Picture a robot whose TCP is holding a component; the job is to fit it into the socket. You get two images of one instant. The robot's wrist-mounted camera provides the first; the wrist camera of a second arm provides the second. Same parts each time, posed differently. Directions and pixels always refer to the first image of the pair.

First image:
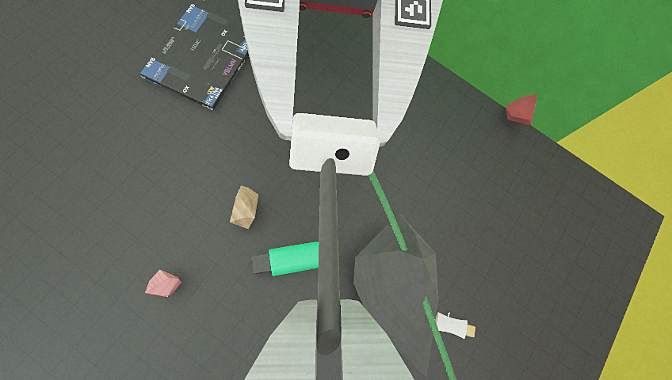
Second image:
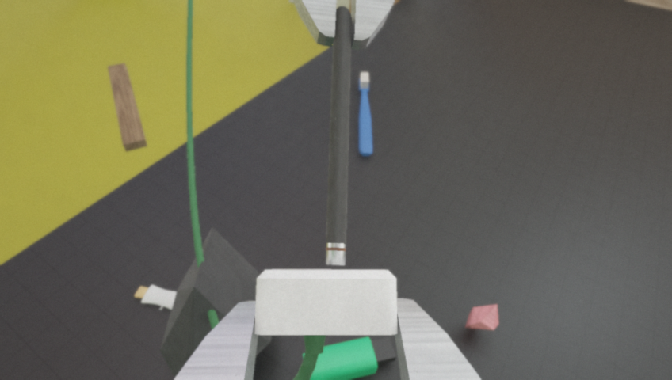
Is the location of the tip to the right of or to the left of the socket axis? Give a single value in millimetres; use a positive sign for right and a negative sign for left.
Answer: -6.4
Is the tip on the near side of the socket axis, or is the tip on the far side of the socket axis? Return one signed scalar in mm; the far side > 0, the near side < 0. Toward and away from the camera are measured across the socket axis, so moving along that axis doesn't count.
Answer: 2.8
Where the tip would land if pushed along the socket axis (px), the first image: (327, 160)

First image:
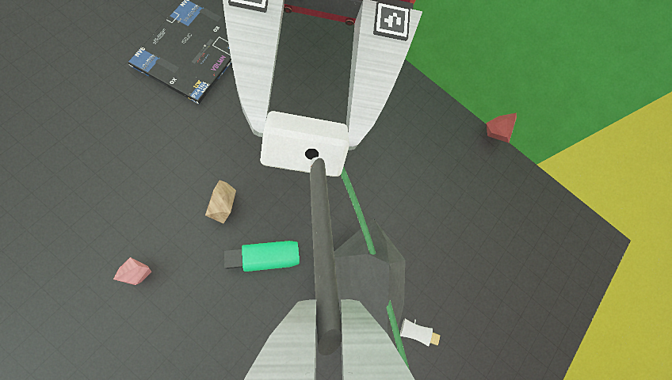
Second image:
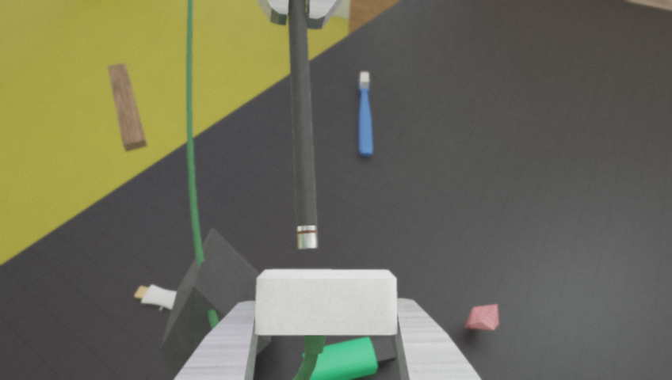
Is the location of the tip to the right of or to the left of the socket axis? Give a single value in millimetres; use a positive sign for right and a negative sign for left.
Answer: 2.3
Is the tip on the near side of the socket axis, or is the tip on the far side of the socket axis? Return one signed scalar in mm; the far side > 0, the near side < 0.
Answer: 0.0
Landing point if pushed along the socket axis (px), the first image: (317, 154)

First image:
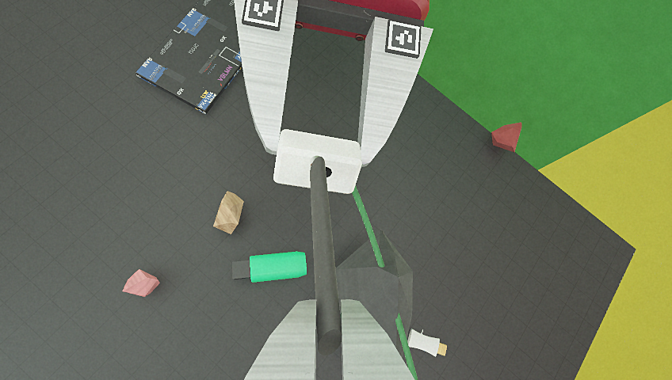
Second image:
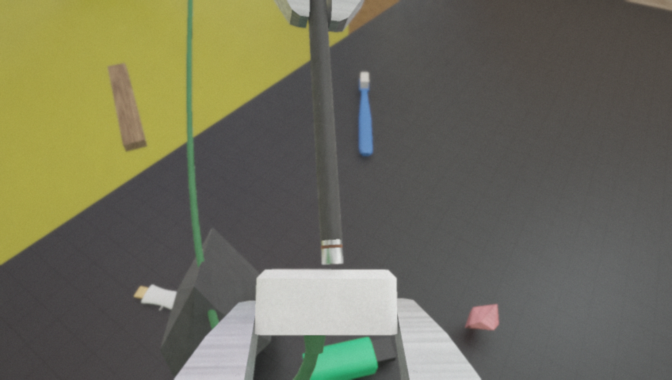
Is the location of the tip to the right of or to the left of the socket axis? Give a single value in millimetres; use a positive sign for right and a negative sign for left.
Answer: -3.6
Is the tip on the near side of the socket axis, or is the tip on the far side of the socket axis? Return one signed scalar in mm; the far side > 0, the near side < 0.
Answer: -7.3
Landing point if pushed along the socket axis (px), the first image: (316, 158)

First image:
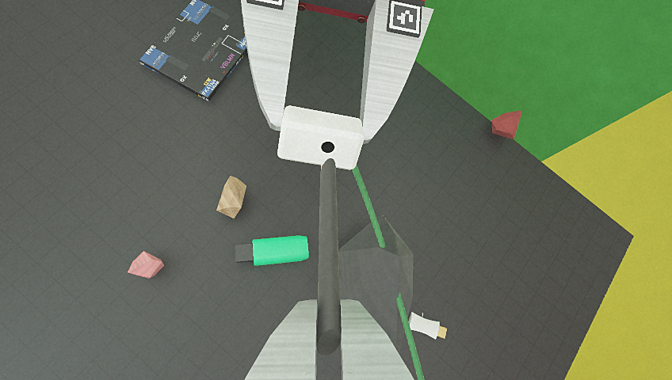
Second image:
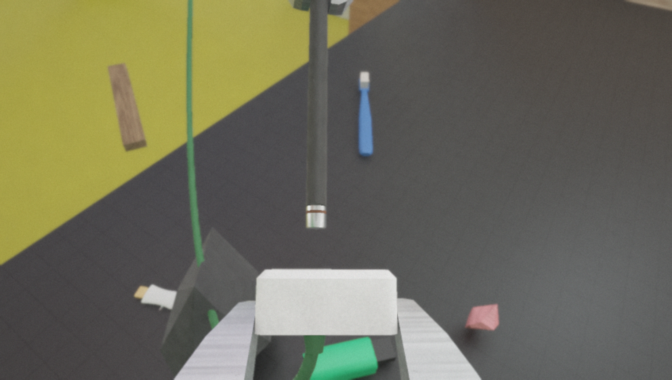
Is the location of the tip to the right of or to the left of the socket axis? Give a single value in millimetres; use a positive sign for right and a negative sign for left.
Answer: 0.0
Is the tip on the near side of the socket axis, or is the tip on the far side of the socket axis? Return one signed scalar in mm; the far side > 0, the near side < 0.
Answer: 0.0
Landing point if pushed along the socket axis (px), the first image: (327, 147)
